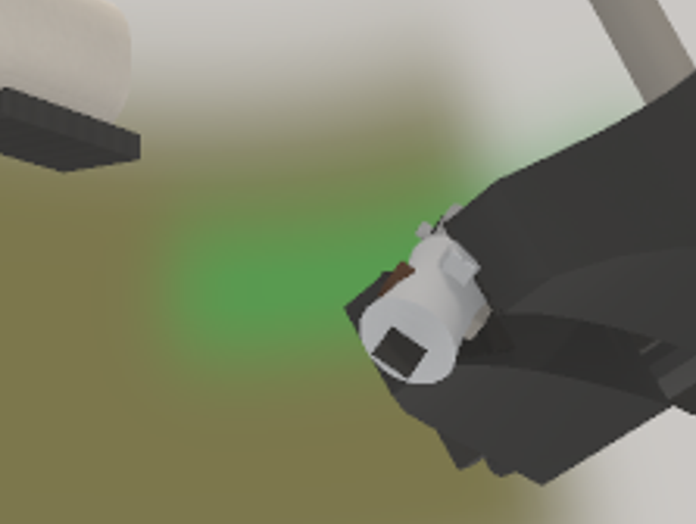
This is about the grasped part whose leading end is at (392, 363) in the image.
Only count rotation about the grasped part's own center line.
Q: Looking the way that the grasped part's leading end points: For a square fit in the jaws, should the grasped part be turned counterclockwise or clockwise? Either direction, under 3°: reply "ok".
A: Counterclockwise
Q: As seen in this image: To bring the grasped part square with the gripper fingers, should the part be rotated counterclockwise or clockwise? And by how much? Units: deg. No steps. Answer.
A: Clockwise, 15.3°
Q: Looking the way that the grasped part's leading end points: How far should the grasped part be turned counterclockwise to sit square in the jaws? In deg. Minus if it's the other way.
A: 15.3
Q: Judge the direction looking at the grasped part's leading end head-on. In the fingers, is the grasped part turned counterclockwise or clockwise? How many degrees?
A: Counterclockwise, 15.3°
